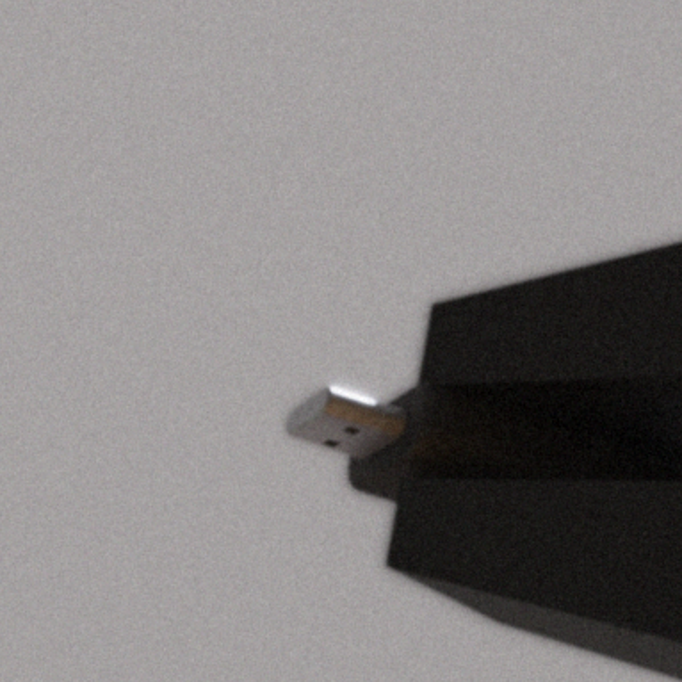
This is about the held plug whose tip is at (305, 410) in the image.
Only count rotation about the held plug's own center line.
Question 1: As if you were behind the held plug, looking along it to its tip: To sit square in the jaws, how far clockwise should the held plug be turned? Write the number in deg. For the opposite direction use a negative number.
-9
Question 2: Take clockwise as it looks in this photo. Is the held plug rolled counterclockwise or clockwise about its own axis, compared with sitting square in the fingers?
counterclockwise
